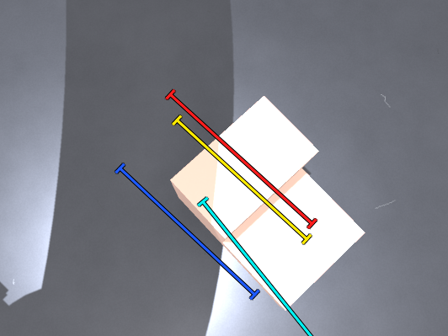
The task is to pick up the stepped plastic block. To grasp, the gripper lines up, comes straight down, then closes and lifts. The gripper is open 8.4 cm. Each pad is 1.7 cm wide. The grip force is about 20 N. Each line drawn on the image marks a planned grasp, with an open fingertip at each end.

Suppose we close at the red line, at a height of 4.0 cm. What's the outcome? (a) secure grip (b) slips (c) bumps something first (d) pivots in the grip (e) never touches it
a
